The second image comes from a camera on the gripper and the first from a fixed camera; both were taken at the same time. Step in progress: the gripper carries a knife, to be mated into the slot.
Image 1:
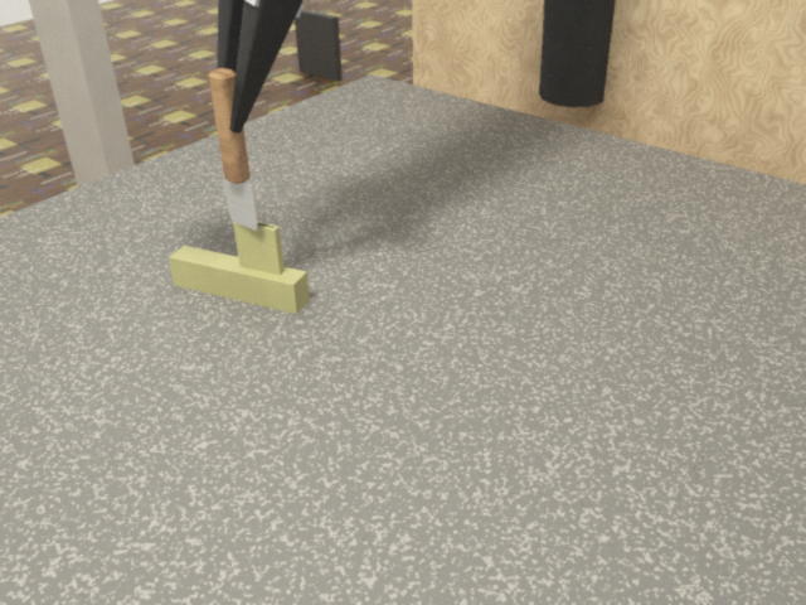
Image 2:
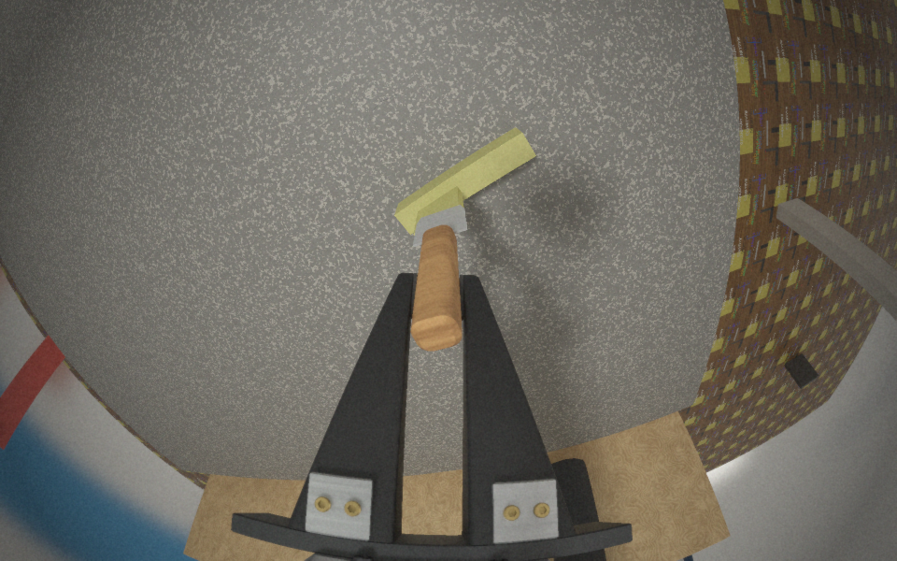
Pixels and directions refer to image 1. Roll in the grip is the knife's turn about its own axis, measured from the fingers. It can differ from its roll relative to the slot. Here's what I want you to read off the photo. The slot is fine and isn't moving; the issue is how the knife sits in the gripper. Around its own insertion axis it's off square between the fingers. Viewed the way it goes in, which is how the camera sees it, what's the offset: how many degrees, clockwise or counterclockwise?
22 degrees counterclockwise

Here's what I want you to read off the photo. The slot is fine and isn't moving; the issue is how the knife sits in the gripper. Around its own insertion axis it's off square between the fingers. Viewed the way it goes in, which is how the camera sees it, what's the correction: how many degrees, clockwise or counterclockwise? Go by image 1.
22 degrees clockwise

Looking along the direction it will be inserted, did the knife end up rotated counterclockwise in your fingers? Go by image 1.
Yes

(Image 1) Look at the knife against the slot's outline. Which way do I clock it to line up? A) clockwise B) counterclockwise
B

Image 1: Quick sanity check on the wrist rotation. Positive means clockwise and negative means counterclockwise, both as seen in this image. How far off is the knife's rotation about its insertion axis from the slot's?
15°

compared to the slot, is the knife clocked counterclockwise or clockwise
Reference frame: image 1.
clockwise

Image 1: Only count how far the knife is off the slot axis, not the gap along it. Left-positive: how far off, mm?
7.6 mm

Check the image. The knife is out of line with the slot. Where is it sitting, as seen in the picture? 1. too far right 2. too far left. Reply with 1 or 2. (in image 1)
2

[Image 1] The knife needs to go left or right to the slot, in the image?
Right

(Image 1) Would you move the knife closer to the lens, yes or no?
No

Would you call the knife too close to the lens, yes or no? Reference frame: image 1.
Yes
